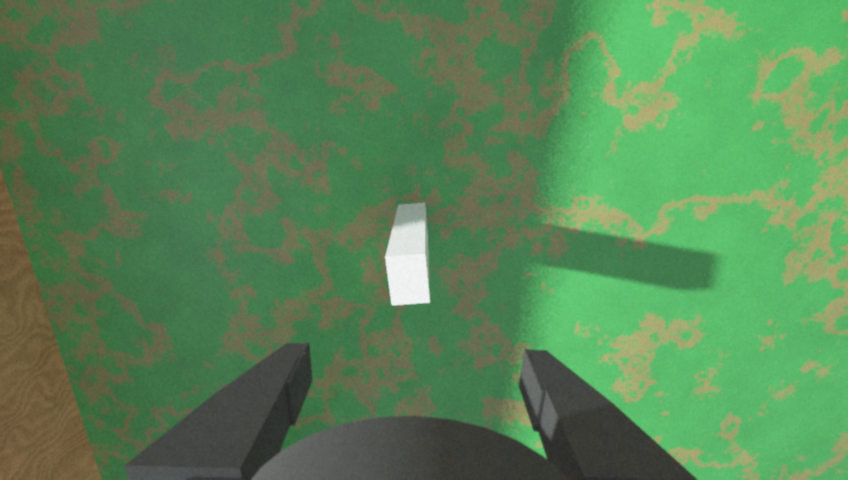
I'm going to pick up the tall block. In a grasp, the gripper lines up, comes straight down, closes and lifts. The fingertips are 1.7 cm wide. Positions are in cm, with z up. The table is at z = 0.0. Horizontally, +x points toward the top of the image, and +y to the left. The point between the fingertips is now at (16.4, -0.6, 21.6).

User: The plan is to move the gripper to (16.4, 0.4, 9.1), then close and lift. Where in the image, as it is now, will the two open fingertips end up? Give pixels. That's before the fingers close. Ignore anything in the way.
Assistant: (348, 241) and (462, 245)

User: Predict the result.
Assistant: It's held firmly, and lifts cleanly.
